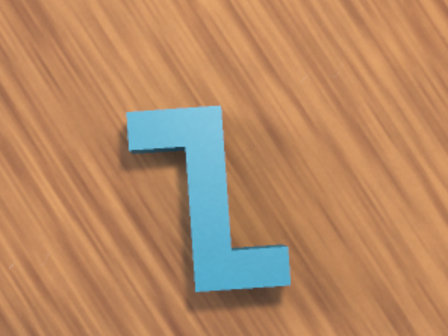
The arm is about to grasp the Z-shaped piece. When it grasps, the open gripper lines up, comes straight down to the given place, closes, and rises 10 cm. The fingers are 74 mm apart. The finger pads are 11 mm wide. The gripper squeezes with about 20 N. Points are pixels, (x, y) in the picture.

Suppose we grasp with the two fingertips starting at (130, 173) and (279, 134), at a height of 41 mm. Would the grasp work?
No
